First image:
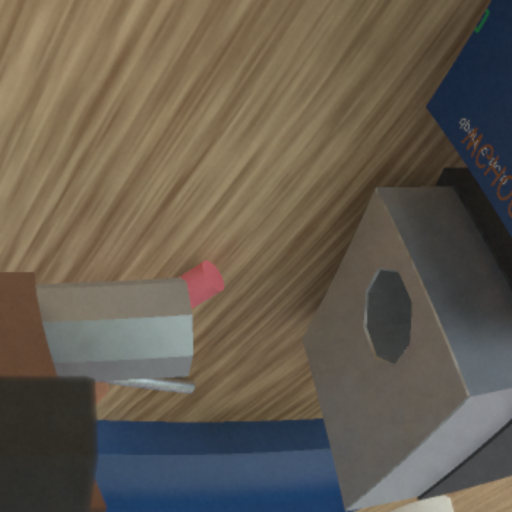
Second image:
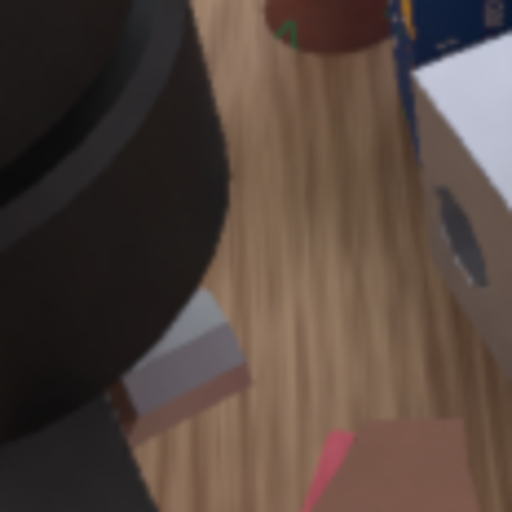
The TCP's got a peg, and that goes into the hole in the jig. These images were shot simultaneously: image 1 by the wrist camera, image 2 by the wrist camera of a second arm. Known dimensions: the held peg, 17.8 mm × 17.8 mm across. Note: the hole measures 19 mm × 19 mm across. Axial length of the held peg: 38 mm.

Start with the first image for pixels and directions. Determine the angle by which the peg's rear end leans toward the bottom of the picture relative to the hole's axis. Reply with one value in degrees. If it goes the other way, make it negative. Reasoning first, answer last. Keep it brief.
Tip at (184,325)
20 mm back along its center line: (79,331)
If it were straight, that would be at (79,328)
The difference has a component of 3.5 px toward the bottom of the picture
At about 5.29 px/mm, that's 3.5 / 5.29 = 0.7 mm
Its rear end leans asin(0.7 / 20) = 2° that way, so its tip points toward the top of the picture
Answer: 2

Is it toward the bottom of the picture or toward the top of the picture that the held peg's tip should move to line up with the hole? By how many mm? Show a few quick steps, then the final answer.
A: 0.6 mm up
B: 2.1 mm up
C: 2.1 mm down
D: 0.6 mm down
Tip at (184,325), hole at (386,316)
Gap along the axis ≈ 44.3 mm
Pushed straight in, it lands at (388,313)
Its miss has a component of 3.0 px toward the top of the picture
Scale that way ≈ 4.77 px/mm
Offset = 3.0 / 4.77 = 0.6 mm
Answer: D

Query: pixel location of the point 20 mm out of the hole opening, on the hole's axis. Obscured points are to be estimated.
(301,323)

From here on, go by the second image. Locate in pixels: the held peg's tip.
(228,335)

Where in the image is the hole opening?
(460,238)

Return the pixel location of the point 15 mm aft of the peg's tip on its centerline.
(150,376)

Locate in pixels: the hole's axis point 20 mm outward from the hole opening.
(358,283)

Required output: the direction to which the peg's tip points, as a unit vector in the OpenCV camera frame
[0.84, -0.46, 0.28]

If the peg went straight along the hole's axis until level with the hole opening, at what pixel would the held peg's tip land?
(457,233)

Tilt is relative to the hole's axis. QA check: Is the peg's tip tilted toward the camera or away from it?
The tip is tilted 2° away from the camera.

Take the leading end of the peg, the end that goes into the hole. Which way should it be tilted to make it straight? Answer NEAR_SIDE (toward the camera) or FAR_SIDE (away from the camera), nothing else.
NEAR_SIDE
